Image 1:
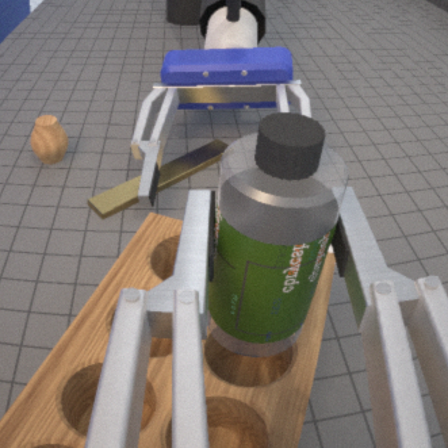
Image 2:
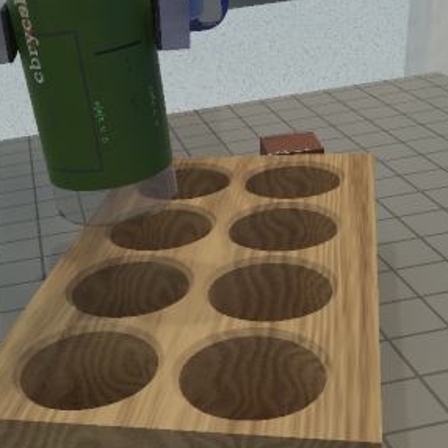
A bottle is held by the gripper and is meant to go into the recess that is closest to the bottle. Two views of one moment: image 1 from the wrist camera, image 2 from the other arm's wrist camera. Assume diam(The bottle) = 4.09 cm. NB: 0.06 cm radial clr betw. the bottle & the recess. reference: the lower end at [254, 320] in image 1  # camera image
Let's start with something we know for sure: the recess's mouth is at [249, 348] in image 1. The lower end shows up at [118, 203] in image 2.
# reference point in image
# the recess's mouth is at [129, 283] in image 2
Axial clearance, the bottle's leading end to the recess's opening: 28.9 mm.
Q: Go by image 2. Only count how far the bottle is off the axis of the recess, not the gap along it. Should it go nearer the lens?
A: Yes
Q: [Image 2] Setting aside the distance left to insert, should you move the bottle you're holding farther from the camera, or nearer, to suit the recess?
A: Nearer
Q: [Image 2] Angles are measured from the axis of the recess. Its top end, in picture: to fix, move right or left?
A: right
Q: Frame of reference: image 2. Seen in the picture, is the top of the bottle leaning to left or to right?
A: left
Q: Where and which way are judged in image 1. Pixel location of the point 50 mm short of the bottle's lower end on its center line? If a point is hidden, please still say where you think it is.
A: [271, 240]
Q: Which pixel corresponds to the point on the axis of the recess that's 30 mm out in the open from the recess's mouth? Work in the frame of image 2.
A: [118, 204]
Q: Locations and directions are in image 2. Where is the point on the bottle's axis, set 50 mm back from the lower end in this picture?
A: [88, 47]
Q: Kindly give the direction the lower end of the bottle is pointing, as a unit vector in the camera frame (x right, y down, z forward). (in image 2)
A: [0.14, 0.83, 0.54]
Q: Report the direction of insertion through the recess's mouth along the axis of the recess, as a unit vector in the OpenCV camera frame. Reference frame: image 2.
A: [0.10, 0.83, 0.55]
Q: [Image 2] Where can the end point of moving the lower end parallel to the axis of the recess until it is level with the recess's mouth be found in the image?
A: [129, 279]
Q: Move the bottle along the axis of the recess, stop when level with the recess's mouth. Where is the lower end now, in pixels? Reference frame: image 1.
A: [249, 353]
